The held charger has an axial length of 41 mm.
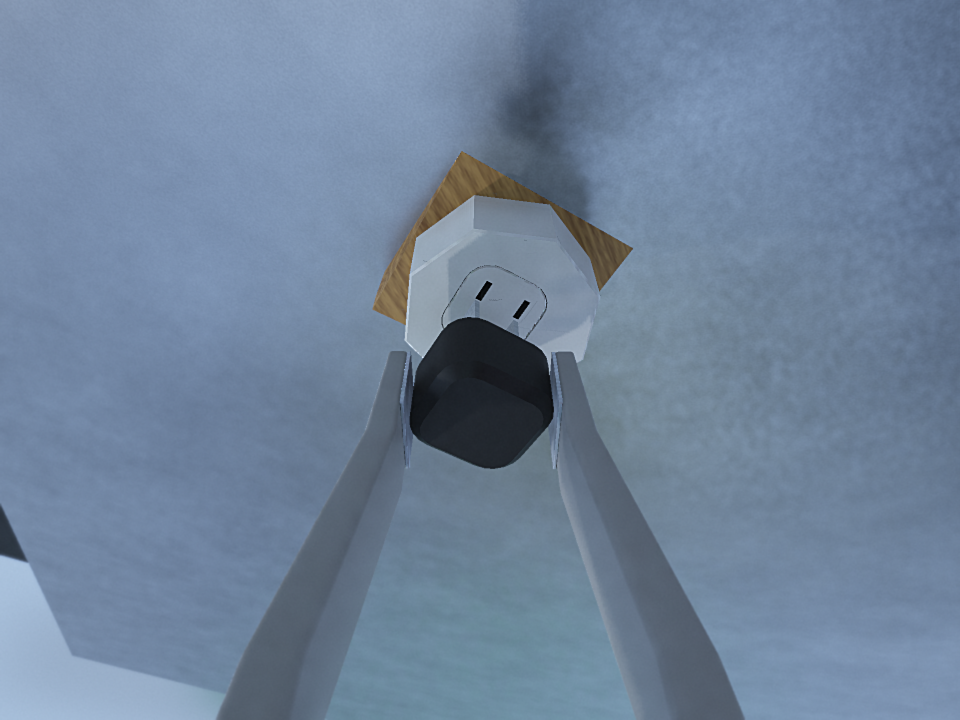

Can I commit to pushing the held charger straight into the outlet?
Not yet. Move the held charger 3.7 mm right and 1.8 mm to the near side. Then slide it straight in.
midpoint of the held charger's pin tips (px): [481, 331]
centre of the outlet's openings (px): [493, 313]
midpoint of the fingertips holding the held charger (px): [481, 384]
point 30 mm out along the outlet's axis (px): [495, 375]
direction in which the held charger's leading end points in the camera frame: [0.00, -0.59, 0.81]
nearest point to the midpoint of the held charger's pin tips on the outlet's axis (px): [494, 325]
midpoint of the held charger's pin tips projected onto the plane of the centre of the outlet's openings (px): [481, 318]
